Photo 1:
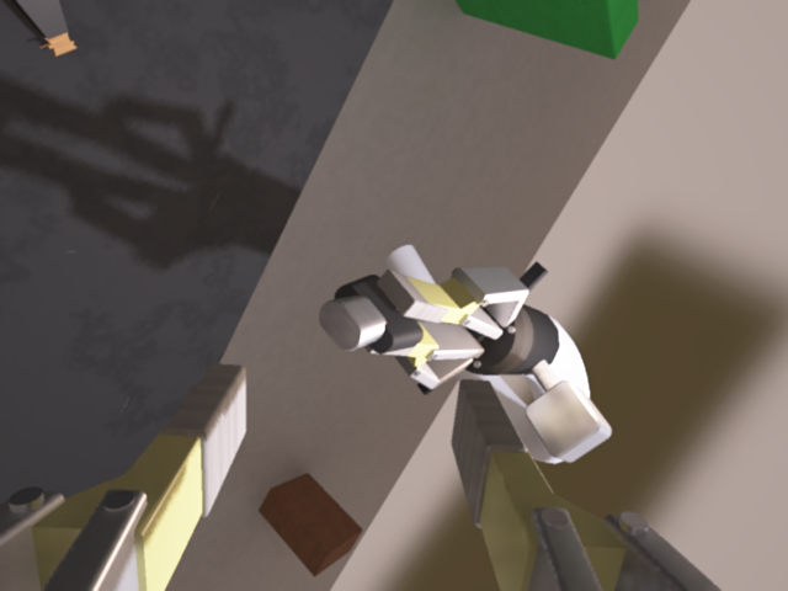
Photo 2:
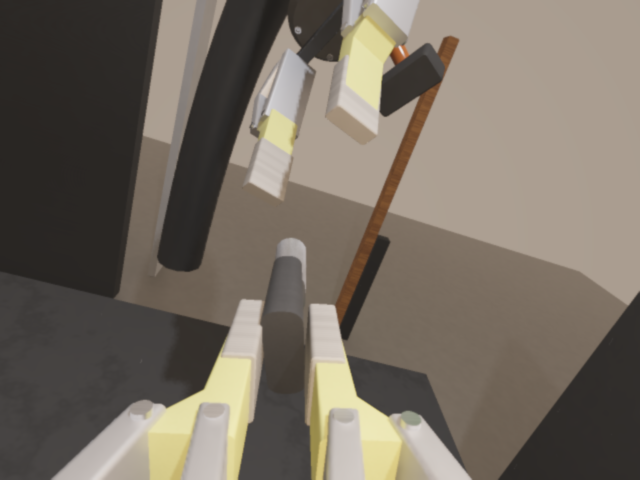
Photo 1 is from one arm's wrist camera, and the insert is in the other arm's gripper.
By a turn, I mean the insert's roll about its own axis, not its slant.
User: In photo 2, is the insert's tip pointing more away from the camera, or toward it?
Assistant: away
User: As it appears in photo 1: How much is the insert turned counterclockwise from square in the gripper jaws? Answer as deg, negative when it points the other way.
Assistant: -6
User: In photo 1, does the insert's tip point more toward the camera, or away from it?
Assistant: toward
